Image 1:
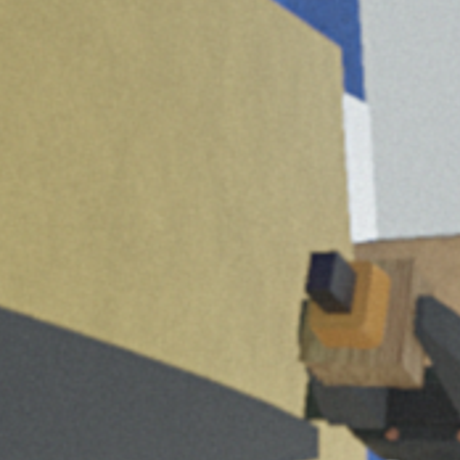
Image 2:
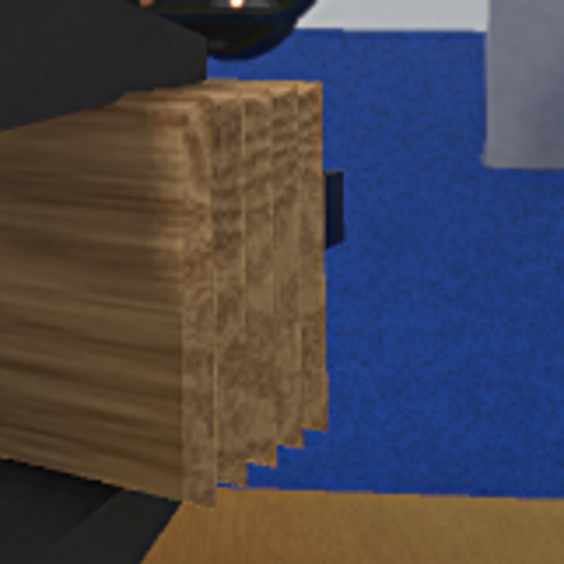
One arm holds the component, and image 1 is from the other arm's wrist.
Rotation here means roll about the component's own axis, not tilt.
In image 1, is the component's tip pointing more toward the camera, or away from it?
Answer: Toward
